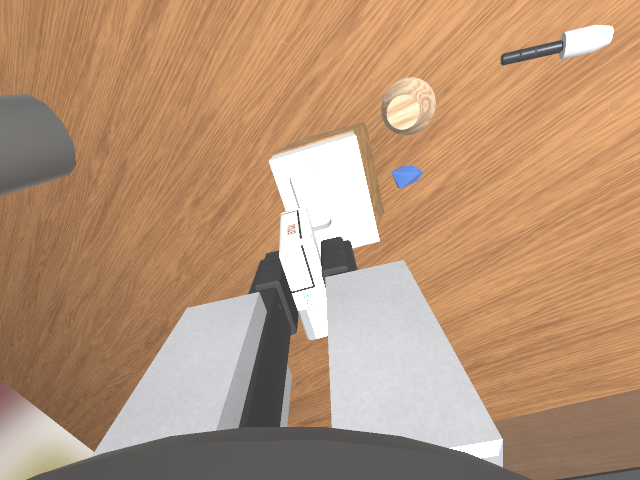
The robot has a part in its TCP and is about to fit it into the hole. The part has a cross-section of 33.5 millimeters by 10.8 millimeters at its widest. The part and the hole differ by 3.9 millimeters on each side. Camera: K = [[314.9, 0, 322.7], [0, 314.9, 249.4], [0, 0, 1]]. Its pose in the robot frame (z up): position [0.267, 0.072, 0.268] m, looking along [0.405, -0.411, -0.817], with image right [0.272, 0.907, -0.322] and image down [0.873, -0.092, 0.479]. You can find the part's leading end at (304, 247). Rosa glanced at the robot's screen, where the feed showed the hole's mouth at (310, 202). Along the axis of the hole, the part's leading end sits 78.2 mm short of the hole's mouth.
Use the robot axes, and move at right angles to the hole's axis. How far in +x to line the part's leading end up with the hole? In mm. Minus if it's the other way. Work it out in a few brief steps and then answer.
Move right ≈ 1.4 mm, along [0.37, 0.87, -0.32]
Move away from the camera ≈ 3.4 mm, along [0.93, -0.34, 0.13]
x: 1.4 × 0.37 + 3.4 × 0.93 = 3.7 mm
=> 3.7
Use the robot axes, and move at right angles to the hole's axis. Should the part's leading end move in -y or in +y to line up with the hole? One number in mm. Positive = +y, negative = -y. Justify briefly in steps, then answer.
Move right ≈ 1.4 mm, along [0.37, 0.87, -0.32]
Move away from the camera ≈ 3.4 mm, along [0.93, -0.34, 0.13]
y: 1.4 × 0.87 + 3.4 × -0.34 = 0.1 mm
=> 0.1
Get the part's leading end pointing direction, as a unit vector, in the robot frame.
[-0.02, -0.43, -0.90]
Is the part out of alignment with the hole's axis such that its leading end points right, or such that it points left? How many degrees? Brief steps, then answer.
Leading end at (304, 247)
30 mm back along its center line: (309, 285)
If it were straight, that would be at (300, 285)
The difference has a component of 8.9 px right
At about 3.13 px/mm, that's 8.9 / 3.13 = 2.8 mm
Its back end leans asin(2.8 / 30) = 5° that way, so its leading end points left
=> Left, 5°
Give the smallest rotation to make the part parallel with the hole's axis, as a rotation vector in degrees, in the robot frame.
[5, -1, 0]
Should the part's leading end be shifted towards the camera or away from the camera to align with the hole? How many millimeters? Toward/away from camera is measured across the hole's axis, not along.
Away, 3.4 mm
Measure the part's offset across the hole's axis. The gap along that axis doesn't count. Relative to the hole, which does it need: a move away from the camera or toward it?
away
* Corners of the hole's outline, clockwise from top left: (286, 174), (315, 166), (333, 227), (306, 234)
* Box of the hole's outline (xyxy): [286, 166, 333, 234]
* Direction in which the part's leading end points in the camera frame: [-0.11, -0.41, 0.91]
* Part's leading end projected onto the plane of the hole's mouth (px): (309, 196)
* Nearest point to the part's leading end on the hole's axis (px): (307, 255)
